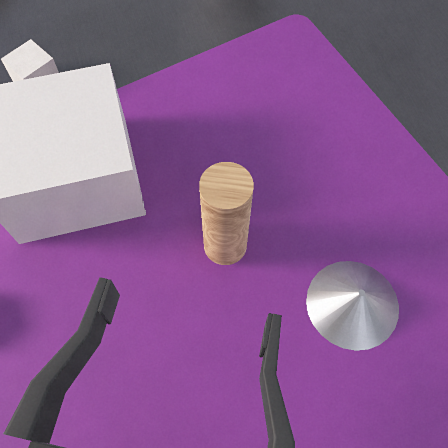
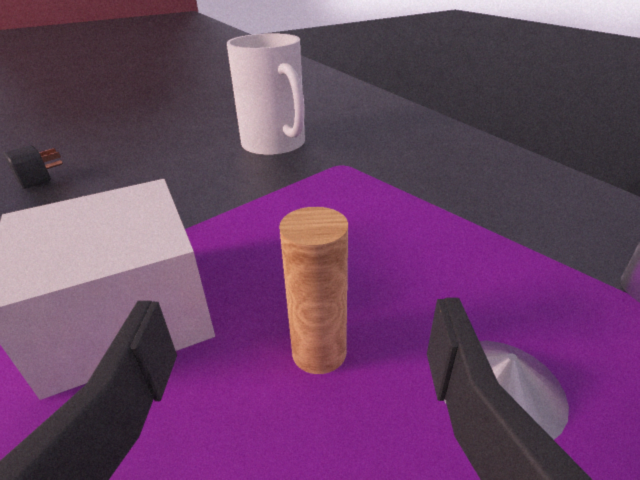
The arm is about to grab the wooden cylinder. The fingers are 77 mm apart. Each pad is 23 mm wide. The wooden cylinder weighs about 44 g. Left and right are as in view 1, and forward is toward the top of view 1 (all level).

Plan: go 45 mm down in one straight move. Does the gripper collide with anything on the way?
No.
